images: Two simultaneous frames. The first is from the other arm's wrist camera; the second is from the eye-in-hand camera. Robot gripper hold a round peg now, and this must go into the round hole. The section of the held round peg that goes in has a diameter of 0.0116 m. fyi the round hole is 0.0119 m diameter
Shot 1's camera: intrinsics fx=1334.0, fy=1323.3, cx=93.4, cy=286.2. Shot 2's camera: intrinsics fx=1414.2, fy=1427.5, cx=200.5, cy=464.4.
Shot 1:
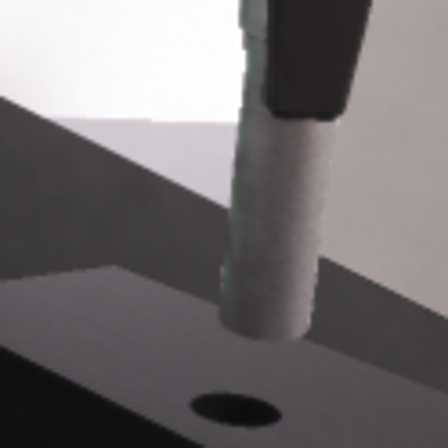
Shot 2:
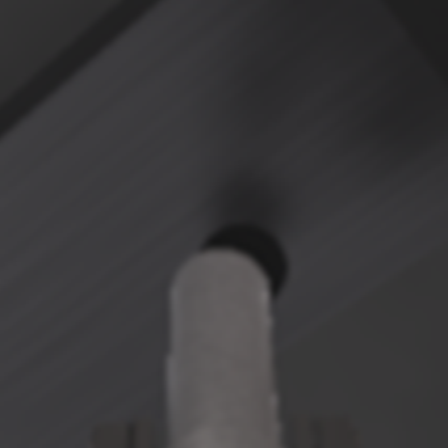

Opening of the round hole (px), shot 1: (235, 409)
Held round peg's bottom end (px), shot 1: (263, 320)
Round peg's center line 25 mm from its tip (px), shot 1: (285, 134)
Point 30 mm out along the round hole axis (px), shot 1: (265, 182)
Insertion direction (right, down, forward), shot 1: [-0.09, 0.96, 0.28]
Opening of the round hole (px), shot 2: (243, 266)
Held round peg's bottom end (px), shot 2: (219, 292)
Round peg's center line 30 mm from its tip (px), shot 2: (223, 437)
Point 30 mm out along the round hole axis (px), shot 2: (205, 385)
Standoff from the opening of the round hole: 12.0 mm
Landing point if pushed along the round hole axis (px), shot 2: (233, 249)
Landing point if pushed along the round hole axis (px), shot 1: (251, 407)
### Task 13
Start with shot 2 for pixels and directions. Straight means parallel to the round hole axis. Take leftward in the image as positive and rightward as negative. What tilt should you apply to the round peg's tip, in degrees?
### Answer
-10°
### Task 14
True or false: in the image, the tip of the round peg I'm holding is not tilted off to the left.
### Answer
False
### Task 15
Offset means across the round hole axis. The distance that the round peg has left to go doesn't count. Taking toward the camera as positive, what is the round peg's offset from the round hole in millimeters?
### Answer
1.8 mm
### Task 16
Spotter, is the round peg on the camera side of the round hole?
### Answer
Yes
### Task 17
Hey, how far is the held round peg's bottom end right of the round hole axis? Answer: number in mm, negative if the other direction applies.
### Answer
-1.8
